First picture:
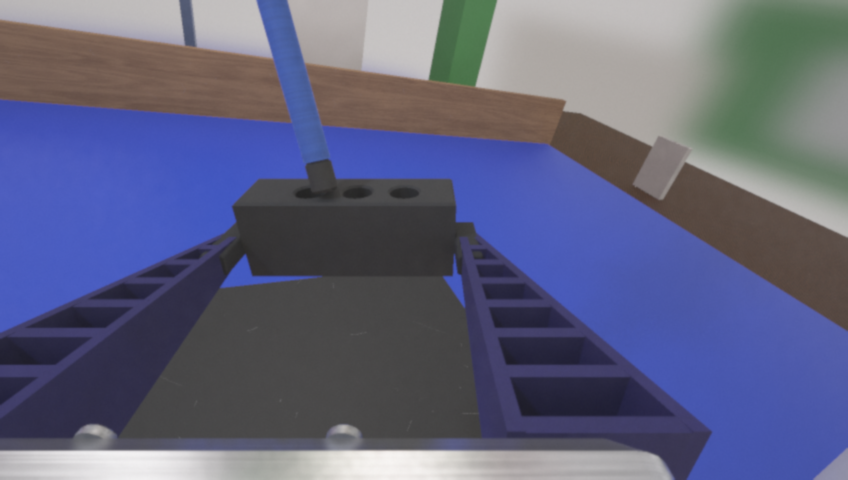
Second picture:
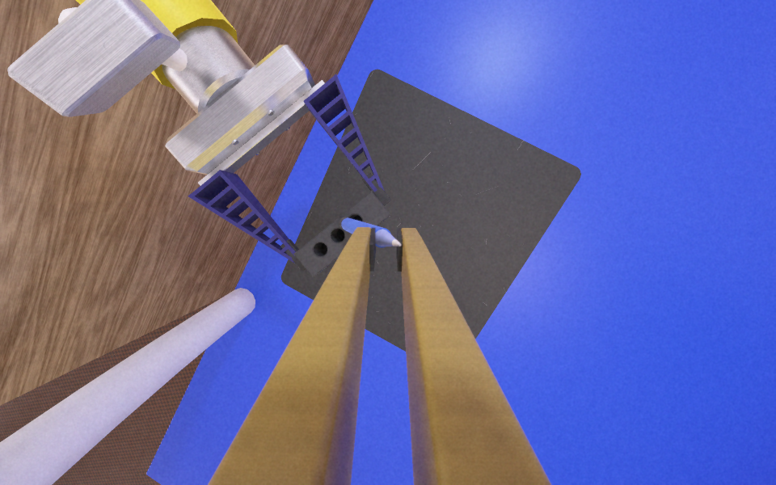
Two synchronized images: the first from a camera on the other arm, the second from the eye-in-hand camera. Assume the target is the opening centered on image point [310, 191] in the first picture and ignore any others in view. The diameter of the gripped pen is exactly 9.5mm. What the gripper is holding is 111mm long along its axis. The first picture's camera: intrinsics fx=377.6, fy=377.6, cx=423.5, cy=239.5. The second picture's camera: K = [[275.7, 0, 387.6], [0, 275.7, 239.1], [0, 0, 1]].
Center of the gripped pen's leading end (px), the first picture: [325, 191]
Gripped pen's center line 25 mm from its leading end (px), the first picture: [305, 120]
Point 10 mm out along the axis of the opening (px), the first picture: [305, 165]
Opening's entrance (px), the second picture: [355, 221]
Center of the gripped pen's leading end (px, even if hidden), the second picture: [344, 223]
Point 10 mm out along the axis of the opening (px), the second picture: [353, 221]
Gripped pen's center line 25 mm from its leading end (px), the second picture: [352, 226]
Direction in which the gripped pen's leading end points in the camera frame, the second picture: [-0.34, -0.13, 0.93]
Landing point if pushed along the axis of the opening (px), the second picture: [345, 223]
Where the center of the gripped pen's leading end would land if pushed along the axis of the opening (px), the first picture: [326, 195]
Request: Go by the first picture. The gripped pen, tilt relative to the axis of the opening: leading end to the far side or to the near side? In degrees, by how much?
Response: 19° to the near side
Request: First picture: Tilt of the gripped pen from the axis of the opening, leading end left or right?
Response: Right
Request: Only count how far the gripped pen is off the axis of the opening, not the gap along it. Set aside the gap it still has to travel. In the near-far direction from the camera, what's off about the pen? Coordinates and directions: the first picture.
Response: It's too near the camera.
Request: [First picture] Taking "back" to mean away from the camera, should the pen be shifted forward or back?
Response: back
